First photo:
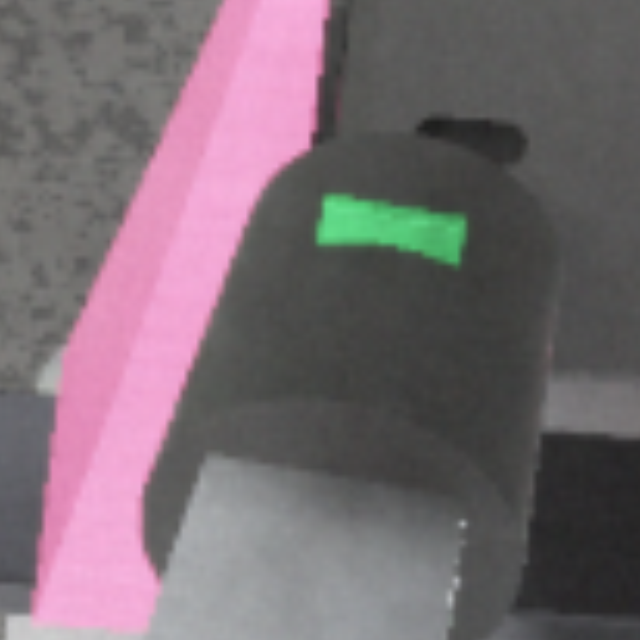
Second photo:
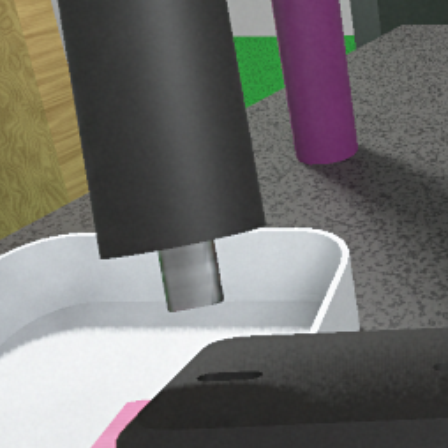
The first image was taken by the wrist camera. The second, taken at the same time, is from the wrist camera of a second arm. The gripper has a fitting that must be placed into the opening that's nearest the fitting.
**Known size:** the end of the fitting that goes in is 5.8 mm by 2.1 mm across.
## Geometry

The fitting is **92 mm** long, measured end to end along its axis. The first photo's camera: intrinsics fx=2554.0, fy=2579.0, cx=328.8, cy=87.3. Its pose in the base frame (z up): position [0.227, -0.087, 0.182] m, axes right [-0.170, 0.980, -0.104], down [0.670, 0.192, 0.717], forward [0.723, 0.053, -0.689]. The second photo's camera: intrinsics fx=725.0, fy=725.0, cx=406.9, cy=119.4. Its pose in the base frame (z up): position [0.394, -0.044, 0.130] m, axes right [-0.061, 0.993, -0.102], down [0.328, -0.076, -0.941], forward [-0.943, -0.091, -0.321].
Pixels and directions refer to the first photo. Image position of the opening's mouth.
(469, 142)
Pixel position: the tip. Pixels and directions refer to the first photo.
(417, 199)
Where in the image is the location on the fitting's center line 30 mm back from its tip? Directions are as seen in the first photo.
(339, 501)
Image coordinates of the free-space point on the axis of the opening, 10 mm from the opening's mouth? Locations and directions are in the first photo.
(478, 225)
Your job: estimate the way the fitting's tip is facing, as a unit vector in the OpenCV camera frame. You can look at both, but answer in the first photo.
[0.15, -0.40, 0.90]
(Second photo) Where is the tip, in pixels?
(196, 306)
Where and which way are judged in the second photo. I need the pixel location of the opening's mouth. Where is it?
(229, 376)
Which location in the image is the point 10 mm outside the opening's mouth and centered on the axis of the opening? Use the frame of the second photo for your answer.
(227, 277)
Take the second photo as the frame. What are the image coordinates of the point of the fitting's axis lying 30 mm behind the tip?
(147, 21)
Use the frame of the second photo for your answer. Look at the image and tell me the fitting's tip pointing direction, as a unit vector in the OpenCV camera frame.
[0.18, 0.98, -0.05]
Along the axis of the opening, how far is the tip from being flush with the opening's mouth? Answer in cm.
0.72 cm
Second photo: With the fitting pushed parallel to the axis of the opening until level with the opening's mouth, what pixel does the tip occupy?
(197, 378)
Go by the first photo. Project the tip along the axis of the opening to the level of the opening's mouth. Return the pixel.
(413, 140)
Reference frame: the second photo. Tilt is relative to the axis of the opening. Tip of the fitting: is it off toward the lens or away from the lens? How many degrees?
Toward the lens, 2°
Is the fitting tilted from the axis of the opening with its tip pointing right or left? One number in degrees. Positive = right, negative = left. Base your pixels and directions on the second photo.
8
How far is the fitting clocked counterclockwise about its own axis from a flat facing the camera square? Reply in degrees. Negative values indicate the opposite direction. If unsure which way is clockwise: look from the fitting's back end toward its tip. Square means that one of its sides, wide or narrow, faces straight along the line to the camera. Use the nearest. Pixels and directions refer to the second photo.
-18
